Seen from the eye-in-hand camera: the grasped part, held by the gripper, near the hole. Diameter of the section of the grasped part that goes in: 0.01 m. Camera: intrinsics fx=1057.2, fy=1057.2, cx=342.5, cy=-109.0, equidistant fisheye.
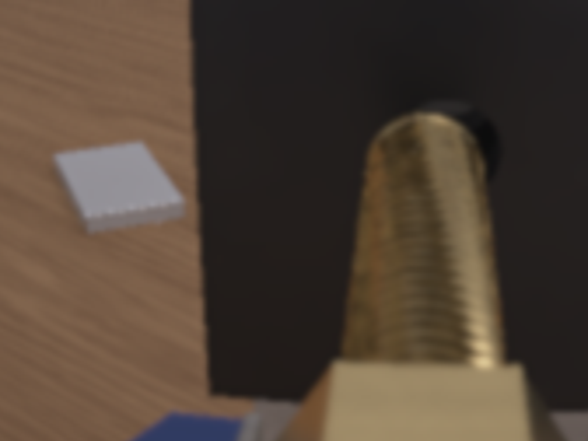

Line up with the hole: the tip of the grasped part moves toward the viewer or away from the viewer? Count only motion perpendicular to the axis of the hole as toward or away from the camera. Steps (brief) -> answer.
Leading end at (424, 164), hole at (446, 152)
Gap along the axis ≈ 7.1 mm
Pushed straight in, it lands at (425, 132)
Its miss has a component of 19.4 px toward the viewer
Scale that way ≈ 9.8 px/mm
Offset = 19.4 / 9.8 = 2.0 mm
=> away
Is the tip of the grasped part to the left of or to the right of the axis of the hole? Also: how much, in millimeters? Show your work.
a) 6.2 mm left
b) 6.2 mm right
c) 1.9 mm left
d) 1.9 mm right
Leading end at (424, 164), hole at (446, 152)
Gap along the axis ≈ 7.1 mm
Pushed straight in, it lands at (425, 132)
Its miss has a component of 20.9 px to the left
Scale that way ≈ 10.76 px/mm
Offset = 20.9 / 10.76 = 1.9 mm
=> c
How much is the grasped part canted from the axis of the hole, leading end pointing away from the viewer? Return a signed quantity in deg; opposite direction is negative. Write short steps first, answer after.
If it were straight, the grasped part would be seen about 25° from end-on
It's seen about 25° from end-on
Its back end leans 25 - 25 = 0°
=> 0
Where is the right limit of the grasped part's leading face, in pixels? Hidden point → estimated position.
(479, 164)
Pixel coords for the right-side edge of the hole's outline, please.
(501, 152)
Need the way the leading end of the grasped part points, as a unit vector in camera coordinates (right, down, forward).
[0.07, -0.17, 0.98]
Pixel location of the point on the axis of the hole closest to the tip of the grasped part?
(446, 185)
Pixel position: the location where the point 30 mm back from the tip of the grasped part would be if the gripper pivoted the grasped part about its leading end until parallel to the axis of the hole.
(413, 365)
